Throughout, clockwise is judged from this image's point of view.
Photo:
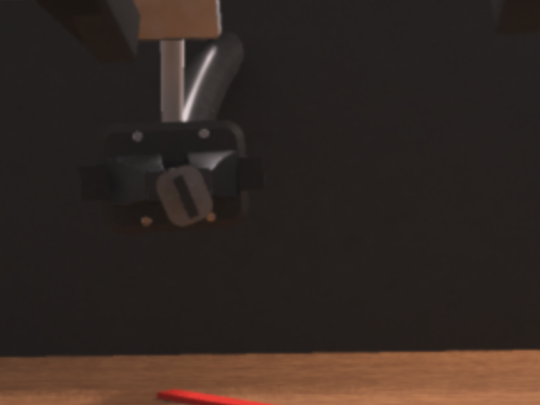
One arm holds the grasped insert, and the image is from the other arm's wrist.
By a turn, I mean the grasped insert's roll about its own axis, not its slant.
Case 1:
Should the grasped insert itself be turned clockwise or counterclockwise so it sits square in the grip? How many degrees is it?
18 degrees clockwise

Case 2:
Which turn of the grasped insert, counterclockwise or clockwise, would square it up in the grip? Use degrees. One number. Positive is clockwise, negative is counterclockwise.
18
